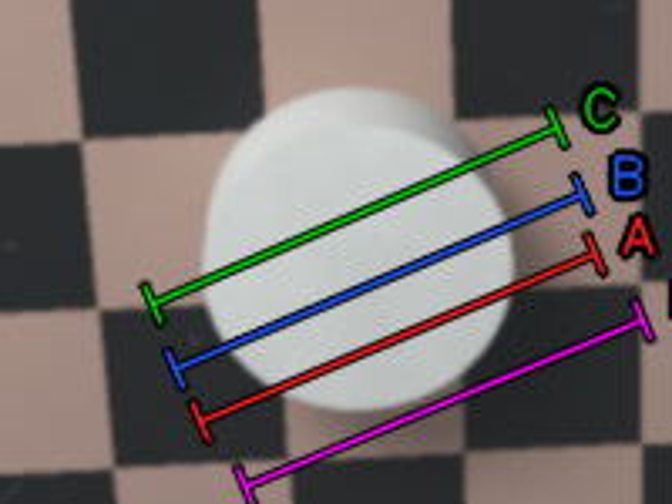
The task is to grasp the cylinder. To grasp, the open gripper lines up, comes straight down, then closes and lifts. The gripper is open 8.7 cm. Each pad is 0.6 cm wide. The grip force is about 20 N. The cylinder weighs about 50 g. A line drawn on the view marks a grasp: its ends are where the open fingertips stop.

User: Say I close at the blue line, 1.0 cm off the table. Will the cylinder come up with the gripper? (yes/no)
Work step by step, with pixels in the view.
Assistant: Open fingertips: [175, 369] and [582, 194]
Way in: clear.
The fingers overlap it by 1.2 cm from their tips.
Width at the pads: 5.6 cm
Once gripped, the pads press on it about 10° from head-on.
Weight: about 50 g
Center of mass: [356, 248], 0.9 cm horizontally from the middle of where it's gripped
The pads can hold that.
Answer: yes
